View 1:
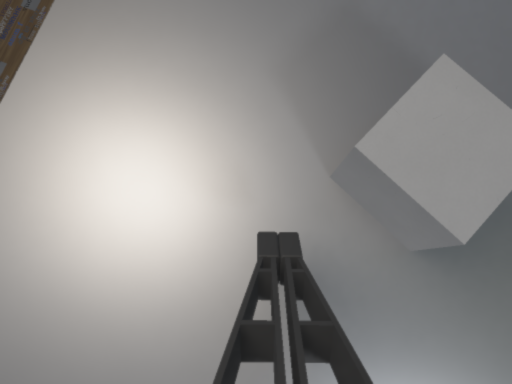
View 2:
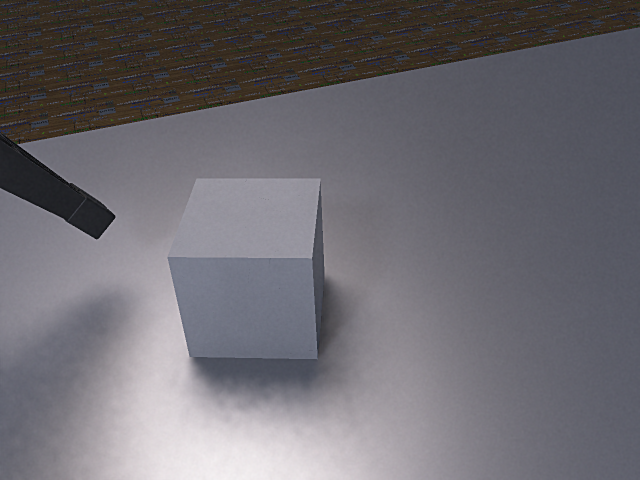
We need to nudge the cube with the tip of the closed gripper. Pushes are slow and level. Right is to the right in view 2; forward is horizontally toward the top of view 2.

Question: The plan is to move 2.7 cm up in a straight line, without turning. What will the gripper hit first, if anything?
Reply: Nothing
